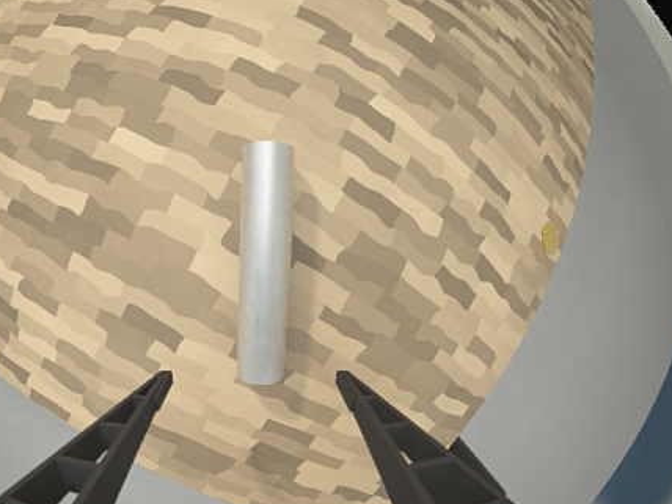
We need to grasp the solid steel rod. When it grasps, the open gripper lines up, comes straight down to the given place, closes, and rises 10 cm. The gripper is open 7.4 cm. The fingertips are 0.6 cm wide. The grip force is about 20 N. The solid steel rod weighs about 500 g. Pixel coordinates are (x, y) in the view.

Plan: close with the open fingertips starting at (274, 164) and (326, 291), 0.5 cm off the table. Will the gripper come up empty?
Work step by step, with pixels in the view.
Way in: a finger hits the solid steel rod at (269, 153).
Answer: Yes
